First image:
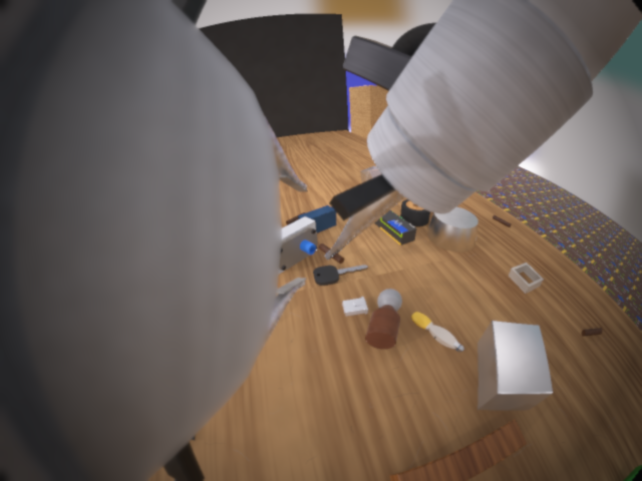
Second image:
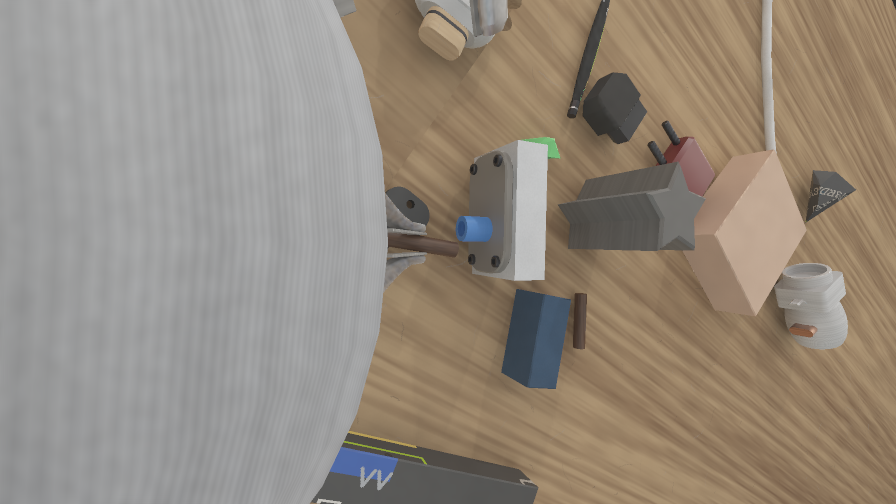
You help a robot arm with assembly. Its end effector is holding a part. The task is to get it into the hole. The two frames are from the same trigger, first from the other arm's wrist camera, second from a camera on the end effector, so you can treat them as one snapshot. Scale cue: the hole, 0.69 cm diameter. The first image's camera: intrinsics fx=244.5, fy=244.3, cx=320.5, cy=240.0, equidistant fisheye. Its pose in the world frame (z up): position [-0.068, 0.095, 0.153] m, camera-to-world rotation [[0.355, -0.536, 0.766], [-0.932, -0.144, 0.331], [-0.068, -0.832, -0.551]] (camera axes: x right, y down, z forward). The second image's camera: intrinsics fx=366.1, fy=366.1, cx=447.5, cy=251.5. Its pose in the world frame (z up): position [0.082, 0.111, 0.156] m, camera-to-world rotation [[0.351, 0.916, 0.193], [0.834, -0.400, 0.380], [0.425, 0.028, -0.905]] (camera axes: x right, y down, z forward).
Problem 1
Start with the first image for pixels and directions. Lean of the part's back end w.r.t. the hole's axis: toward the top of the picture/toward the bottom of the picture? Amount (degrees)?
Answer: down, 5.6 degrees
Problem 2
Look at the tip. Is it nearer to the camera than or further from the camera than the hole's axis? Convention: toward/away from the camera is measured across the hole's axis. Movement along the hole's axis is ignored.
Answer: further
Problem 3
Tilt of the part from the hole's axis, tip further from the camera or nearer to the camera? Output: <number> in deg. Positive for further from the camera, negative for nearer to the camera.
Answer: 6.3
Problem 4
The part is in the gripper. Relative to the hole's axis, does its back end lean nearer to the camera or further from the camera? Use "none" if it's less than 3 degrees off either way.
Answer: nearer
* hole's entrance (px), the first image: [312, 249]
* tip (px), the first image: [321, 246]
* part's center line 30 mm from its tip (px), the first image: [341, 260]
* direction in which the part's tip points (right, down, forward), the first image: [-0.60, -0.40, 0.70]
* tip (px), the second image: [455, 249]
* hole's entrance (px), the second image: [461, 228]
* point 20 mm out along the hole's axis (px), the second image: [417, 226]
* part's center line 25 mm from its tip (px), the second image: [399, 240]
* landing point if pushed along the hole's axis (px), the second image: [461, 249]
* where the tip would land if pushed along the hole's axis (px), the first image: [319, 245]
